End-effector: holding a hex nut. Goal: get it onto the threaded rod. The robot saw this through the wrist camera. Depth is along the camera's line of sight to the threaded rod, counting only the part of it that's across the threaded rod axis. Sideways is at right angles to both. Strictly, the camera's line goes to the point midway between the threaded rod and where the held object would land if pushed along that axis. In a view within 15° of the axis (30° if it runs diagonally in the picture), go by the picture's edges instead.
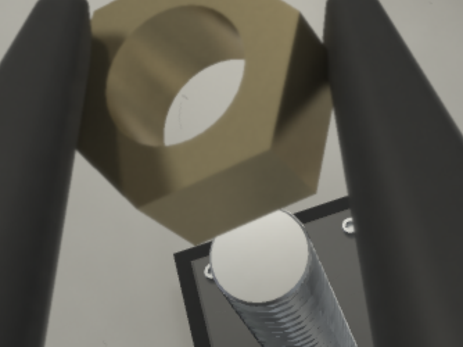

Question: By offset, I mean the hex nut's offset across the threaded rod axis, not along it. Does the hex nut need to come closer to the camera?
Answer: Yes.
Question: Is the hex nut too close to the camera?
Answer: No.
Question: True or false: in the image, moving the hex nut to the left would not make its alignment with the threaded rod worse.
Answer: True
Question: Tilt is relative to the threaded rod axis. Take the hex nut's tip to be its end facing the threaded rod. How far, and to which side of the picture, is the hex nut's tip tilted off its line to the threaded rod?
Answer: 11° to the right
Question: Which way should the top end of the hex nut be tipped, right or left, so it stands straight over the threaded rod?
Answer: It should be tipped right.
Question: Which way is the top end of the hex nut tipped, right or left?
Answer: It's tipped left.
